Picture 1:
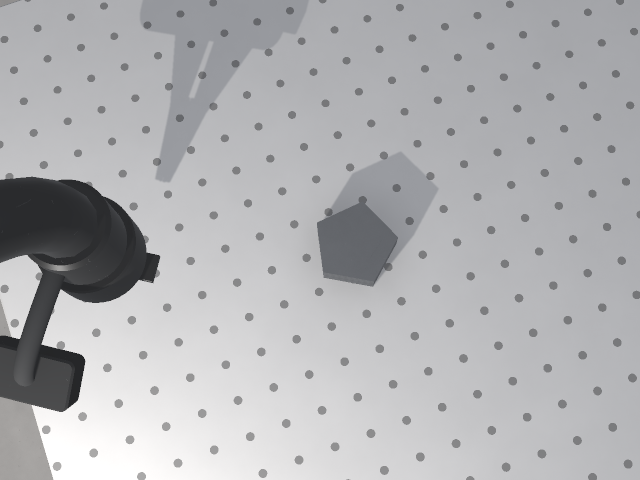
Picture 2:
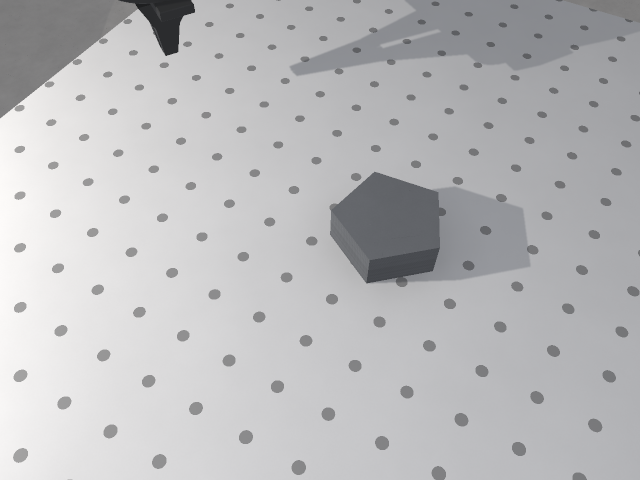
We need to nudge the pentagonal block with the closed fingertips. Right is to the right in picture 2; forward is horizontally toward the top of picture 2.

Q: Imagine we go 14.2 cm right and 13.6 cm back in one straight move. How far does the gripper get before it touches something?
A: All the way
